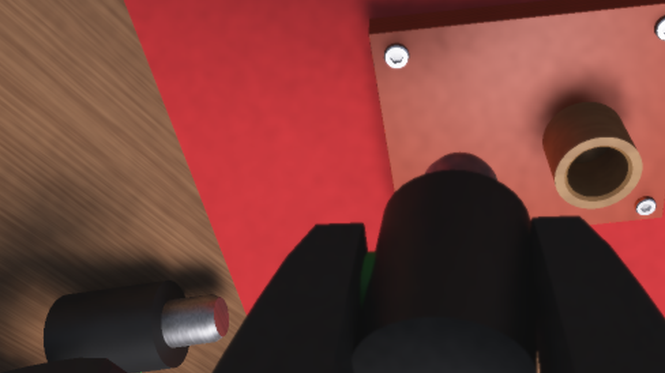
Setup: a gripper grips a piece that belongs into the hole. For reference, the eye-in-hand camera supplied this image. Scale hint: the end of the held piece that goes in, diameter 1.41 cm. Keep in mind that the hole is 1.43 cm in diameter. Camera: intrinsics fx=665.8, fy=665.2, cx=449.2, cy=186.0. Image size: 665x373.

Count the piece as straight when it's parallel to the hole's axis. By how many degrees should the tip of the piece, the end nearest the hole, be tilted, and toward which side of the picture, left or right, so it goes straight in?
8° to the left
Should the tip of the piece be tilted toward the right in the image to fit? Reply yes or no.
no
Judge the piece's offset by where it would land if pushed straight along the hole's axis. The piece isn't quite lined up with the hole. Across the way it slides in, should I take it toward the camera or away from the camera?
away
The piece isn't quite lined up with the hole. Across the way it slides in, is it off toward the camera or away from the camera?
toward
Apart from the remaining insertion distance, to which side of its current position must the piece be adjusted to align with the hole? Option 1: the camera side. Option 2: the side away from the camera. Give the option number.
2
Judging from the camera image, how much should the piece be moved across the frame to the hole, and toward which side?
27.3 mm toward the right
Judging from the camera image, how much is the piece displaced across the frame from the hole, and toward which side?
27.3 mm toward the left
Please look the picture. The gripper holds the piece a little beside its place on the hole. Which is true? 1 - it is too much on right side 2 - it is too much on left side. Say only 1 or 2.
2
